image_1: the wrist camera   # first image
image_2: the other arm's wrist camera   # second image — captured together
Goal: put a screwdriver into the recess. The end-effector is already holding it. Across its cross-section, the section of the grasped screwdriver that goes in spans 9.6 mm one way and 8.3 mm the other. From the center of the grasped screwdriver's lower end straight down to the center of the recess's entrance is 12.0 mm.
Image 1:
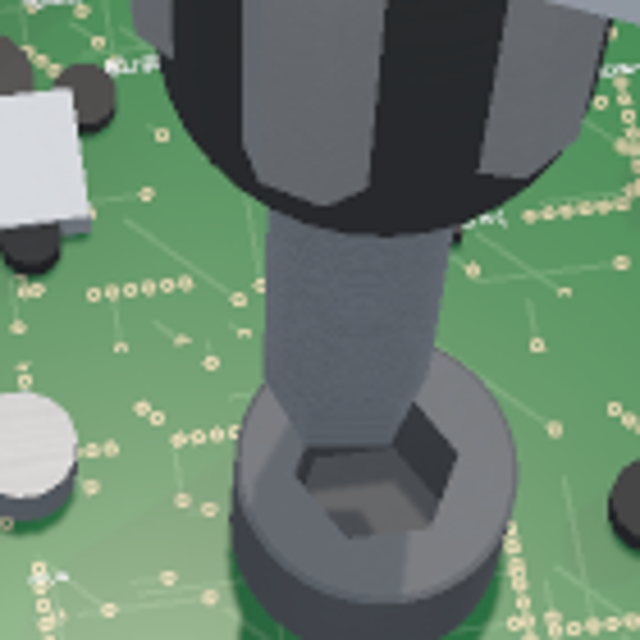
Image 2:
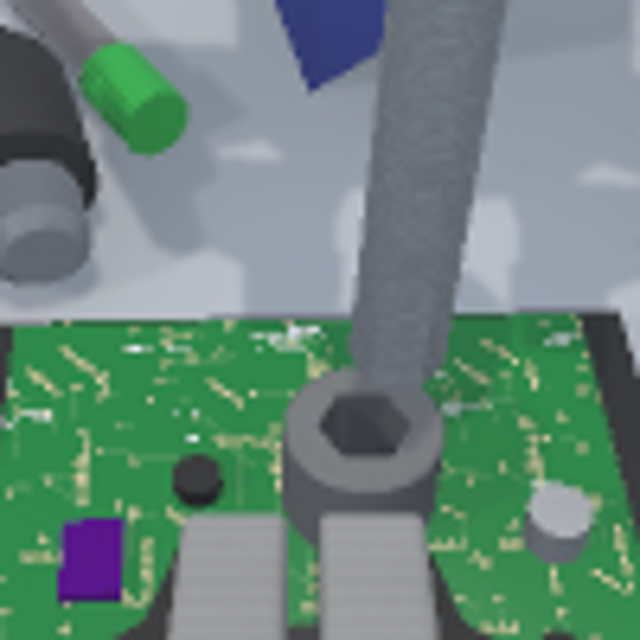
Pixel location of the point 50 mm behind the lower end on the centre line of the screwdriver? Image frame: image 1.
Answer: [370, 108]
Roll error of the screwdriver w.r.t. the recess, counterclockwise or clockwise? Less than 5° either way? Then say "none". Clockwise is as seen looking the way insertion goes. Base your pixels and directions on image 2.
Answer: clockwise
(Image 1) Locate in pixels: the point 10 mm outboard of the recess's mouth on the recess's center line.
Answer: [386, 412]
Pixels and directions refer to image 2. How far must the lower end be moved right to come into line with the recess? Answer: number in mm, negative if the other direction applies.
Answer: -2.5
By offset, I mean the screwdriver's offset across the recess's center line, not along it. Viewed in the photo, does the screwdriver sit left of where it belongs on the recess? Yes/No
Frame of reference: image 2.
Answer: No
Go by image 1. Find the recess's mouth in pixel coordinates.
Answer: [376, 464]
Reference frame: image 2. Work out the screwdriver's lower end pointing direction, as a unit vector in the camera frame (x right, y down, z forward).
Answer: [-0.06, 0.74, 0.67]
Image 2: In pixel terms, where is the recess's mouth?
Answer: [364, 425]
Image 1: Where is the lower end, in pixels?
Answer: [344, 379]
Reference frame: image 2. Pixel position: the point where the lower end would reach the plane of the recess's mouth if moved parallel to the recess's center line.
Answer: [387, 437]
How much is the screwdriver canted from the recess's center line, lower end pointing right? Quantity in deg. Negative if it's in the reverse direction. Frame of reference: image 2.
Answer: -1
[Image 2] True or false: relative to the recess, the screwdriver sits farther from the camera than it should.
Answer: False
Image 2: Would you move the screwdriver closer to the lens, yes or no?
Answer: No
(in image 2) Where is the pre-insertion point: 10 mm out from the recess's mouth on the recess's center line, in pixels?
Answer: [370, 362]
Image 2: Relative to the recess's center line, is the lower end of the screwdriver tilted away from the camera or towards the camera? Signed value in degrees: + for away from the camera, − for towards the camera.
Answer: -4
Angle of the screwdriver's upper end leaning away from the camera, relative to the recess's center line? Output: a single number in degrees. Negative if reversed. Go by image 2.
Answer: 4
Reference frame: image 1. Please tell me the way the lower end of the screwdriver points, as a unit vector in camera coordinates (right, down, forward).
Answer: [0.09, 0.38, 0.92]
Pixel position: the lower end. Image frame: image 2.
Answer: [395, 361]
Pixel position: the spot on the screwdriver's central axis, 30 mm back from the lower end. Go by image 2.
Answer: [431, 109]
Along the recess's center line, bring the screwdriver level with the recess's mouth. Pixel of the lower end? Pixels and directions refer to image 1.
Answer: [335, 442]
